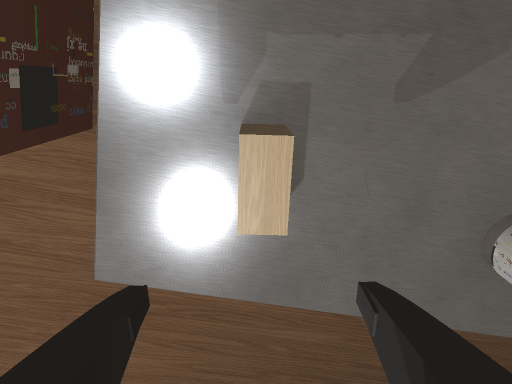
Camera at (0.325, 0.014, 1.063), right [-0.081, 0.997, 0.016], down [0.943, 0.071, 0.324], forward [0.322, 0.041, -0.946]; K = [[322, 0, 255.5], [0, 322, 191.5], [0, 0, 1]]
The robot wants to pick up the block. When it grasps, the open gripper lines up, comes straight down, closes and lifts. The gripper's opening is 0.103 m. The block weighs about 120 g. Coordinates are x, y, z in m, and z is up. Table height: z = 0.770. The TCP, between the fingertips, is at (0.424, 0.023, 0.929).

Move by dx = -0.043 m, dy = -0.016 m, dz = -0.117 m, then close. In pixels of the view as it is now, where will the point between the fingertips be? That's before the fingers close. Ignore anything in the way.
(236, 154)

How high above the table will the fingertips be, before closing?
0.042 m

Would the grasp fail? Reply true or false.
false

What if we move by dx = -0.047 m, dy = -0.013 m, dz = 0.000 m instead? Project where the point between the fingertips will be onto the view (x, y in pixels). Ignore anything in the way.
(233, 203)

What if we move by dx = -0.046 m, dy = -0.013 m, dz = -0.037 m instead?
(236, 180)

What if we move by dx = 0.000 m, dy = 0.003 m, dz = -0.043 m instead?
(257, 251)

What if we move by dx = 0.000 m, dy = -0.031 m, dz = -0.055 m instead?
(205, 238)

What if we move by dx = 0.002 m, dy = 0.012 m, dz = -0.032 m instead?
(272, 263)

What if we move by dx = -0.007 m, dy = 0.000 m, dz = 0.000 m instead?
(254, 281)

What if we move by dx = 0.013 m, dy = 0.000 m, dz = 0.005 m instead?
(251, 322)

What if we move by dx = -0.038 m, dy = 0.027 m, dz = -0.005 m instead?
(315, 222)
